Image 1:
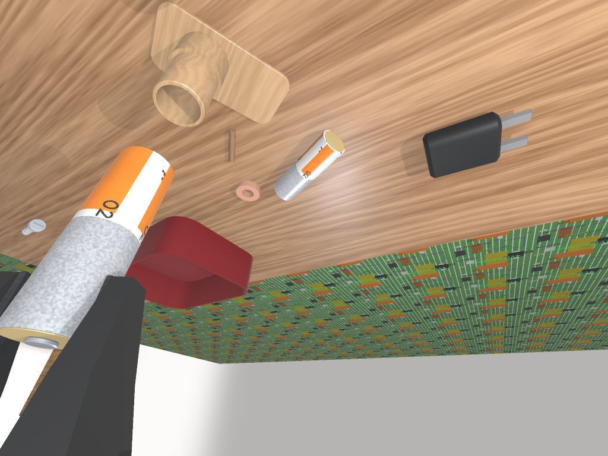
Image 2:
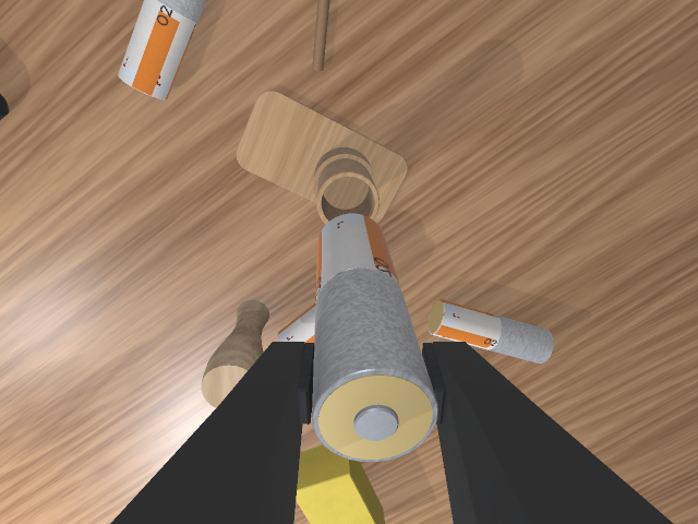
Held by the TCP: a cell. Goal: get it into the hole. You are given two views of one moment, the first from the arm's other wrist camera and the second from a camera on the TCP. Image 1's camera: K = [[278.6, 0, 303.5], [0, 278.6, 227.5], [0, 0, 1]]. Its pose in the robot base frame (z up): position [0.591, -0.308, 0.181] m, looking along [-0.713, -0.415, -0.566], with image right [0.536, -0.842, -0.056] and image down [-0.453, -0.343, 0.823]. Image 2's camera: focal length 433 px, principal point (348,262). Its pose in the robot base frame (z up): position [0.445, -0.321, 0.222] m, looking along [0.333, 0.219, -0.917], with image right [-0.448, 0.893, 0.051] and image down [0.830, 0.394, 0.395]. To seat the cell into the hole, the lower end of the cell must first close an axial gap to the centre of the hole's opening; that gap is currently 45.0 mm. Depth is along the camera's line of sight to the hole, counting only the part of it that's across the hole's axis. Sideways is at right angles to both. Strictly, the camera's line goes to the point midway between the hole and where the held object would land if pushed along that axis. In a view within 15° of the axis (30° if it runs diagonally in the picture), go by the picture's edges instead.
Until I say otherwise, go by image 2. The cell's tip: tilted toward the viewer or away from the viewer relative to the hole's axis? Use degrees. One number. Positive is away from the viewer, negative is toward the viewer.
-3
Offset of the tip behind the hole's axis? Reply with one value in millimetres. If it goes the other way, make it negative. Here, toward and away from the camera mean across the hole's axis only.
0.5
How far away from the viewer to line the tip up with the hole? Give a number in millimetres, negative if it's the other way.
-0.5
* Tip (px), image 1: (147,166)
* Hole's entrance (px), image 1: (178,105)
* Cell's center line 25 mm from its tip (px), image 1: (120,211)
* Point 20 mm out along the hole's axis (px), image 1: (165,130)
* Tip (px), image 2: (351,245)
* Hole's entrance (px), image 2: (348,203)
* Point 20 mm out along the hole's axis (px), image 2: (350,218)
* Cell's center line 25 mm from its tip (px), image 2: (357,285)
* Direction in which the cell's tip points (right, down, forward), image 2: [-0.05, -0.45, 0.89]
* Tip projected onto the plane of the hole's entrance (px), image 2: (345,205)
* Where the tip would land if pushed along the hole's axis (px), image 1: (180,104)
